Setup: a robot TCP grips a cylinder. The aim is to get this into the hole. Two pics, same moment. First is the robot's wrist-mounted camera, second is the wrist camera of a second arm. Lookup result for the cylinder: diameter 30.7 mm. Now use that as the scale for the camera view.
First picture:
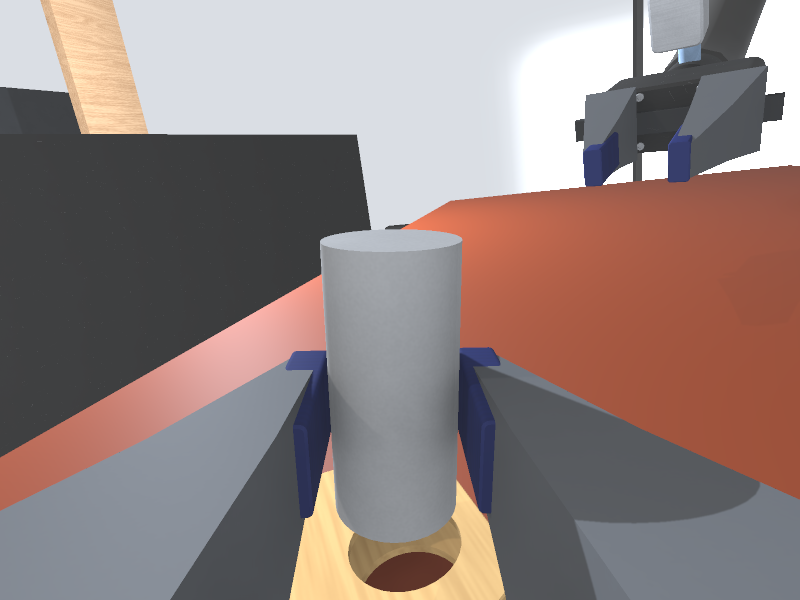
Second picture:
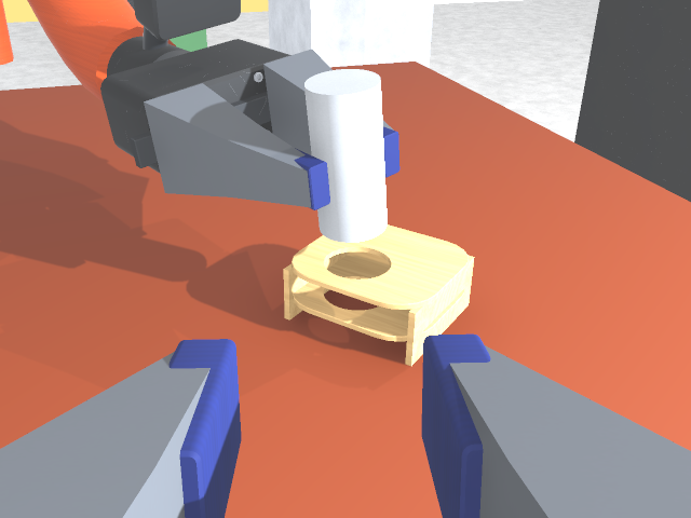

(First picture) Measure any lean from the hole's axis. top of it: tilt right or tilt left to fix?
left
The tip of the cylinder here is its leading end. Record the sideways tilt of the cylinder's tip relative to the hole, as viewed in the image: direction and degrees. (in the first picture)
Left, 7.0°
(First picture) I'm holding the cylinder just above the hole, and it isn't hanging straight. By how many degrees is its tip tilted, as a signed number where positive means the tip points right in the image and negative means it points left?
-7.0°
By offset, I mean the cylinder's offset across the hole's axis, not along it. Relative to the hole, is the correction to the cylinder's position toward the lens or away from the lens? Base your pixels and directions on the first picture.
Away from the lens
